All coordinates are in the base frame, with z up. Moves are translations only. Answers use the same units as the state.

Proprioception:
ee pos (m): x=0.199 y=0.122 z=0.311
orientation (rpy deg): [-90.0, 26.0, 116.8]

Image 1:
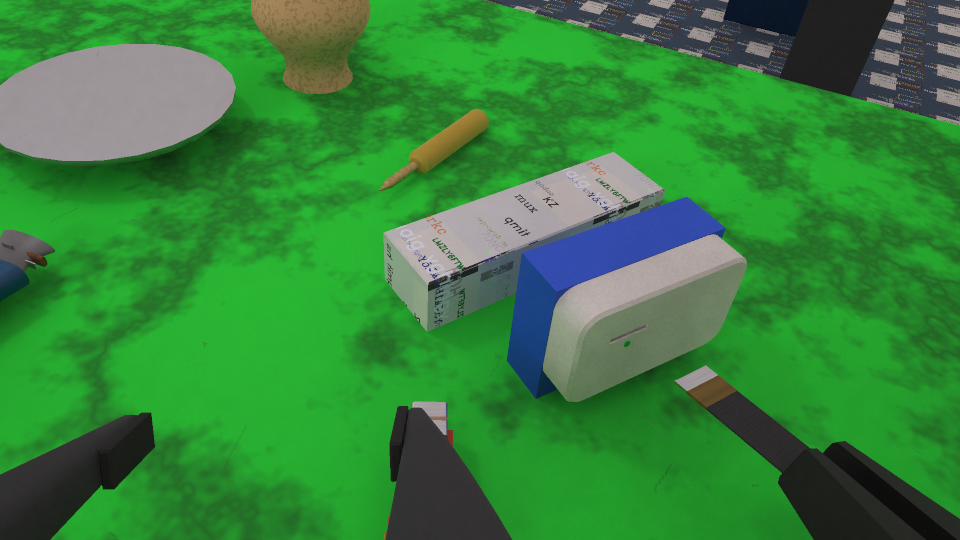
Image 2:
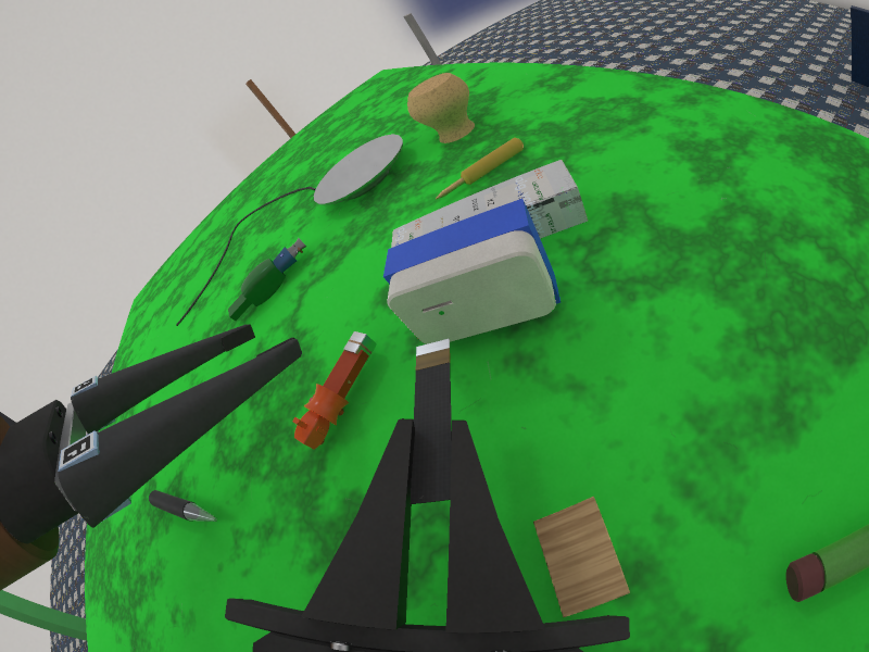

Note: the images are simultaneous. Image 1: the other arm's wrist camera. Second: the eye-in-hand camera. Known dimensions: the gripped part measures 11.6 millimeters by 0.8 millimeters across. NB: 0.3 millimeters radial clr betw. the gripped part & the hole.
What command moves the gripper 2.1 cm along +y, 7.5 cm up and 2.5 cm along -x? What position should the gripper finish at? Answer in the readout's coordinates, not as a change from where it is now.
x=0.174 y=0.143 z=0.386
